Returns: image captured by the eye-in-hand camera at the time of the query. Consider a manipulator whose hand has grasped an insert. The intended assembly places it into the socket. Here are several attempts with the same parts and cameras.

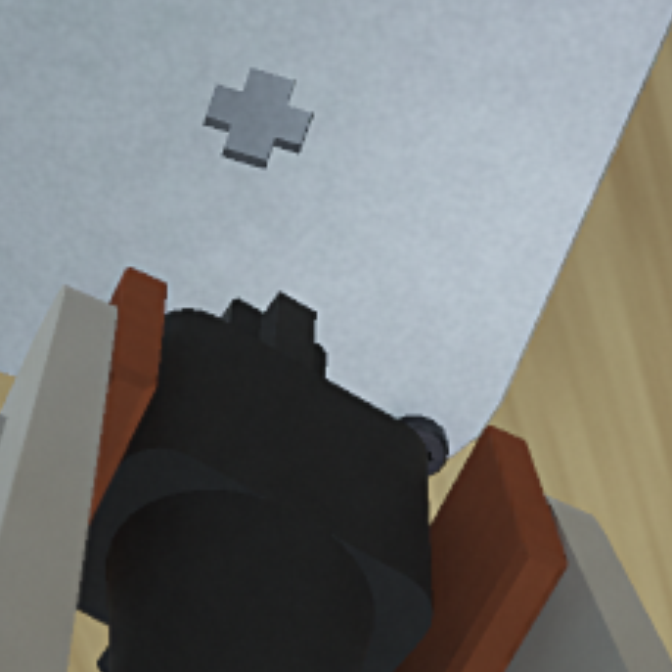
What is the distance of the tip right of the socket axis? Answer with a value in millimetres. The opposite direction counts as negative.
2.8
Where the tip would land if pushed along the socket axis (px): (292, 142)
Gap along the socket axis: 29.8 mm

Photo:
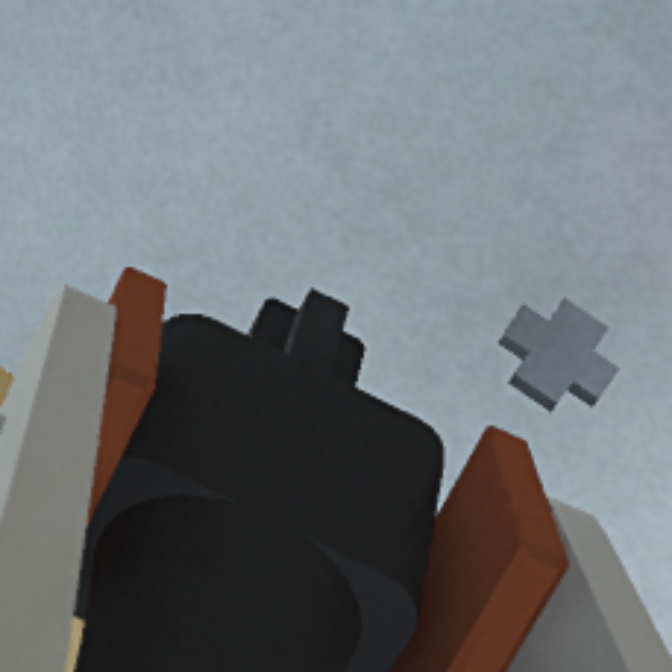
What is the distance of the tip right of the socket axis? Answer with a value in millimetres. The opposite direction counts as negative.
-11.0
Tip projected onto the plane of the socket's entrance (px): (410, 250)
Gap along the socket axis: 18.4 mm

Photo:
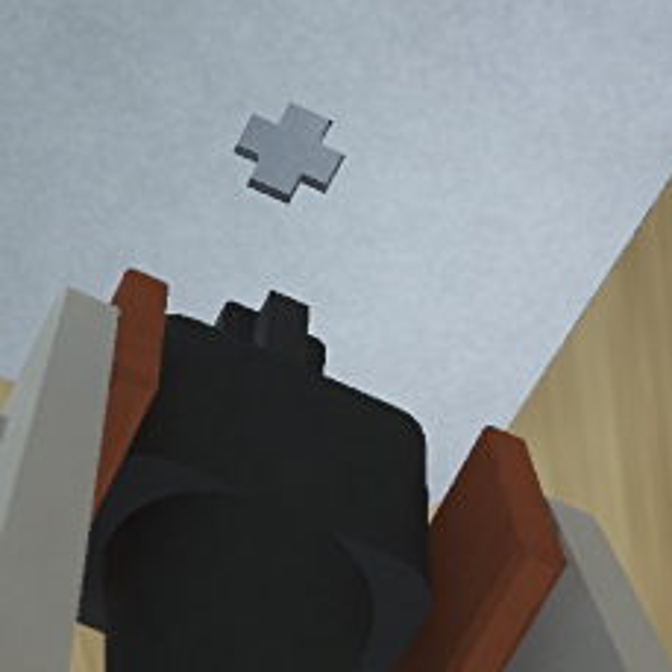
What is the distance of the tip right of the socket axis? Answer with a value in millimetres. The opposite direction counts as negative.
0.0
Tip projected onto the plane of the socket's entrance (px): (289, 153)
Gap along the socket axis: 27.6 mm

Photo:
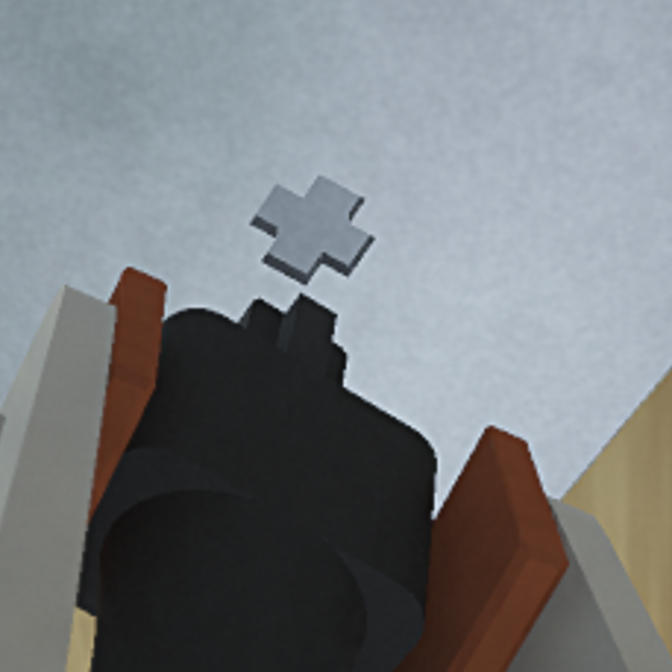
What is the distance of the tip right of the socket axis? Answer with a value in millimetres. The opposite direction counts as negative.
-0.8
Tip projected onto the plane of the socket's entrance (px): (299, 249)
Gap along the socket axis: 11.9 mm

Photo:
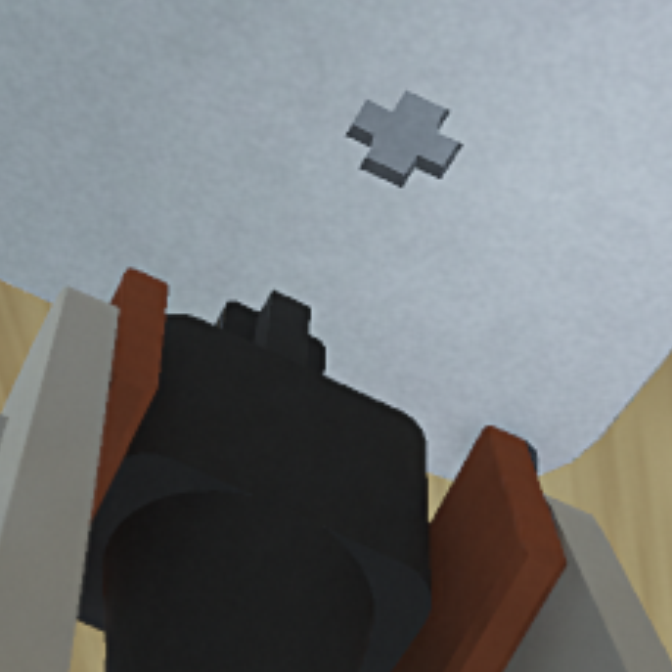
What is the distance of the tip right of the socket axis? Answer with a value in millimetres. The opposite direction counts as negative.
-5.9
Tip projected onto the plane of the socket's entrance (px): (325, 117)
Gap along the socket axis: 25.4 mm
